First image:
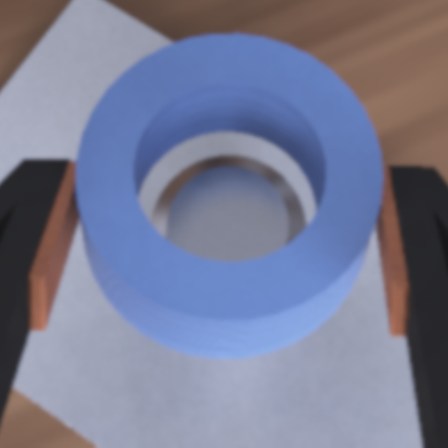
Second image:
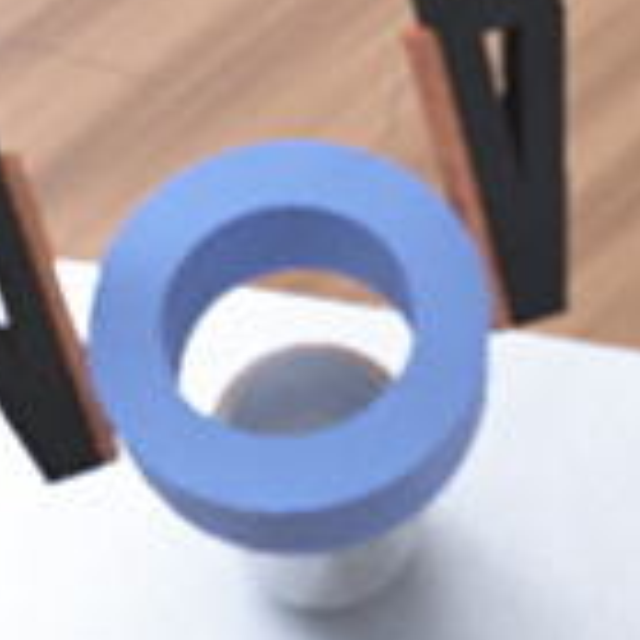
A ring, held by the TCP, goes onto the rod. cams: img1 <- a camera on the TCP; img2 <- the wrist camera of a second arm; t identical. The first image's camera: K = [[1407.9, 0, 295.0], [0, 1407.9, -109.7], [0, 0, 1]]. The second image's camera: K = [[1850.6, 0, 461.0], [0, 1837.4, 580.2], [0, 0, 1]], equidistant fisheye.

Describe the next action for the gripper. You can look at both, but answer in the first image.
Swing the ring's tail end 3 deg to the left and 5 deg toward the viewer, pivoting on its bottom. Shift the ring 0.7 mm away from the viewer. Then push it straight on.
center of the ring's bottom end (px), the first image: (226, 214)
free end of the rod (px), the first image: (227, 225)
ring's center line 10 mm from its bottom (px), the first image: (229, 175)
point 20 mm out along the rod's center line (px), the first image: (223, 165)
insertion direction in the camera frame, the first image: [-0.02, 0.49, 0.87]
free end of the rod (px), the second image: (308, 419)
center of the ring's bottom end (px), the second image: (300, 376)
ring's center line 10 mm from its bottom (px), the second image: (288, 326)
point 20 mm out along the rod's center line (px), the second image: (289, 295)
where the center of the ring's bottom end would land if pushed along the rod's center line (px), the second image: (305, 412)
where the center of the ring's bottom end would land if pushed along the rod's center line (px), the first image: (227, 231)
